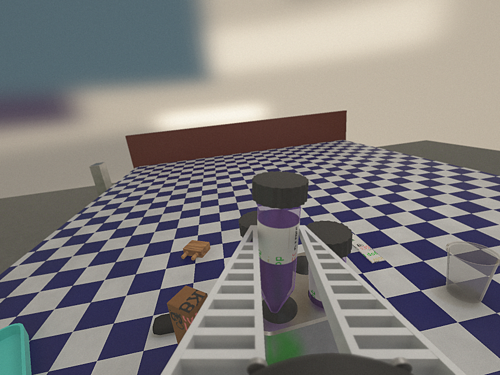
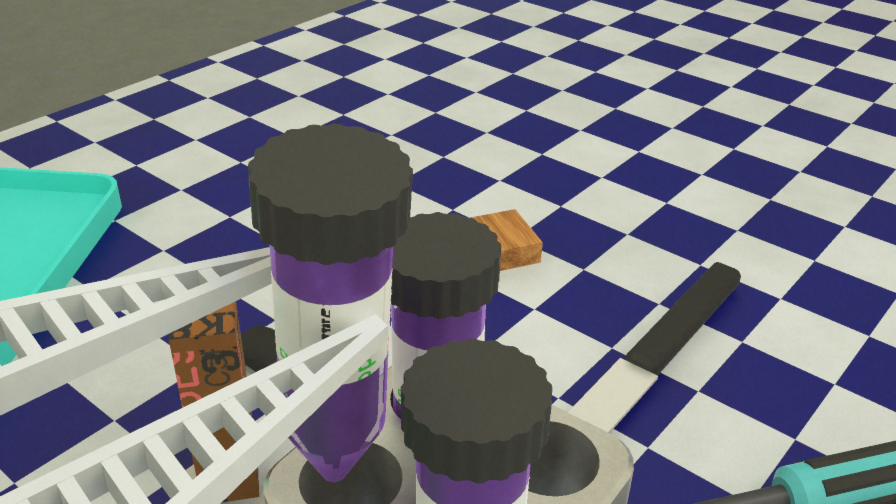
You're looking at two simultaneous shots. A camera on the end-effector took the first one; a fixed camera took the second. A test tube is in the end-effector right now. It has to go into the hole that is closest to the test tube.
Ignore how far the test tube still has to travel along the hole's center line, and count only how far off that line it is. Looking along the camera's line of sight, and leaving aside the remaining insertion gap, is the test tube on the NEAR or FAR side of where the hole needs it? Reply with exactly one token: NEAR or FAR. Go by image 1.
NEAR

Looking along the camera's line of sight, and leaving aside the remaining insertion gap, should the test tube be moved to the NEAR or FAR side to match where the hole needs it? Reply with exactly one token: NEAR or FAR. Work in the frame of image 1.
FAR

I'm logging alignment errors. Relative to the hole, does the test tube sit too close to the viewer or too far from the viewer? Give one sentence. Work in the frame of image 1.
It sits too close to the viewer.

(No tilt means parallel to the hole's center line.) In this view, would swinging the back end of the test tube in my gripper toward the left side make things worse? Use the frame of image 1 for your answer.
No

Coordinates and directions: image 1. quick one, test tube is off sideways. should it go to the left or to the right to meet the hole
to the right

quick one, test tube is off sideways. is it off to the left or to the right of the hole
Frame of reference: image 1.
to the left
